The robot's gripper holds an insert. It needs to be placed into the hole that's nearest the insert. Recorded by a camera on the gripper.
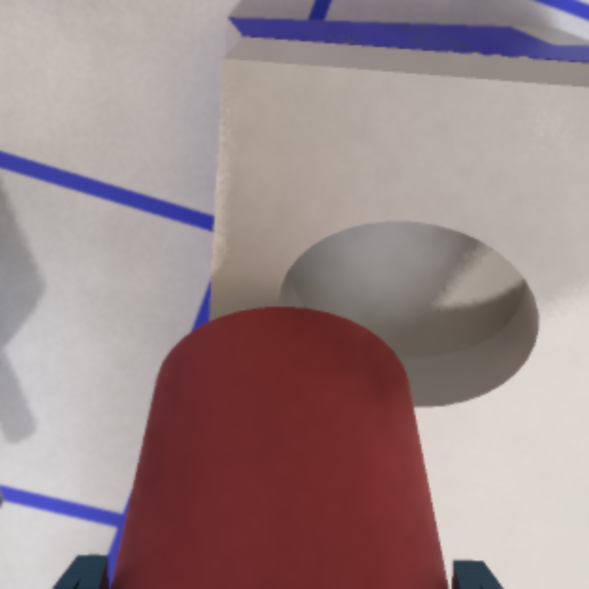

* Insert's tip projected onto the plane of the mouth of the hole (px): (284, 386)
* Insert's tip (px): (282, 393)
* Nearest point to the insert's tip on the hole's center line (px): (406, 322)
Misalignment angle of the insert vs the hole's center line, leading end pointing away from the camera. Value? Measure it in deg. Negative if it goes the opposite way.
-4
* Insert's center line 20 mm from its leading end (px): (281, 500)
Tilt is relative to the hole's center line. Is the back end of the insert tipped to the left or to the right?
right
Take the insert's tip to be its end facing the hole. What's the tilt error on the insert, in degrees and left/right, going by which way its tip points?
6° left
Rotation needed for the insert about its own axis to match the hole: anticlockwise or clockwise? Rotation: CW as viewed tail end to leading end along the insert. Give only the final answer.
Clockwise
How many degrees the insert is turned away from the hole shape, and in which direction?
3° counterclockwise
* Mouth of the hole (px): (406, 315)
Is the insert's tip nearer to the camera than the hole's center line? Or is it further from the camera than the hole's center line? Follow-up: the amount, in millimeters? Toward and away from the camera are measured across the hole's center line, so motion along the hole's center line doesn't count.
11 mm further
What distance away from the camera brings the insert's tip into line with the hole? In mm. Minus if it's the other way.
-11
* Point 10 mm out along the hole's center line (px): (406, 351)
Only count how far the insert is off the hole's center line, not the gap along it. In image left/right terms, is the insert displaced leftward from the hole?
Yes
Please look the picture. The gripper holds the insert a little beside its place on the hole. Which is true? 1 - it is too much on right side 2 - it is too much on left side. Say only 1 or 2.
2
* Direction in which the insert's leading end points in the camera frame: [0.01, -0.22, 0.98]
